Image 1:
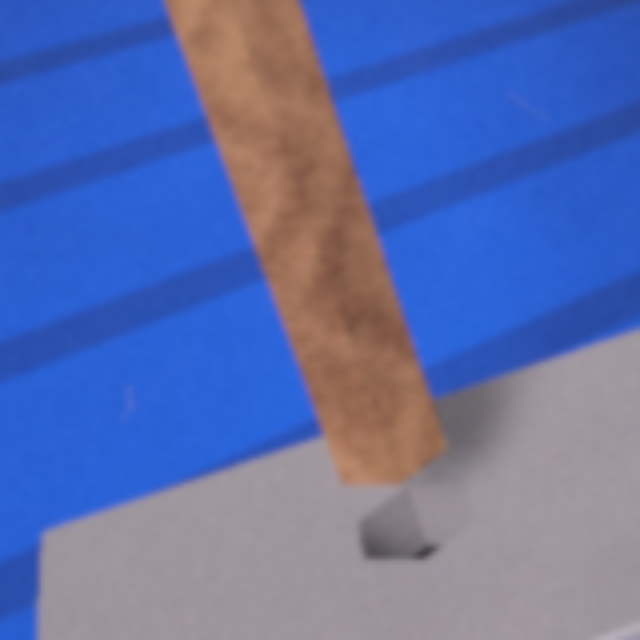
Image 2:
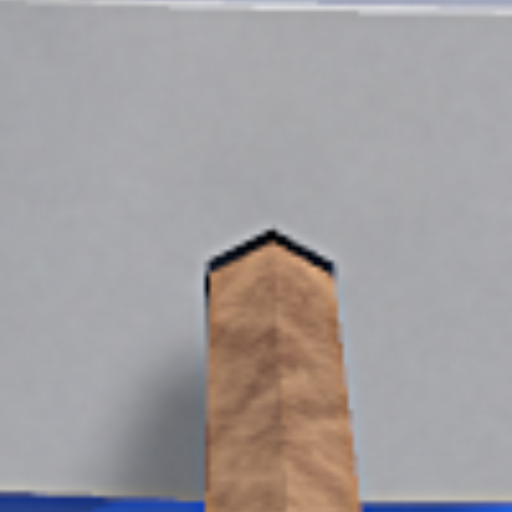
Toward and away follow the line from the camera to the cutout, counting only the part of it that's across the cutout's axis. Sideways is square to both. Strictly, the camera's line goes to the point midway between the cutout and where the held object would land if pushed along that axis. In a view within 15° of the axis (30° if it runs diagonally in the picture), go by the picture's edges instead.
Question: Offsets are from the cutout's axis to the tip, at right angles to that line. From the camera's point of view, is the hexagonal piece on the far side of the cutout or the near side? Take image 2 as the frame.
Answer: The near side
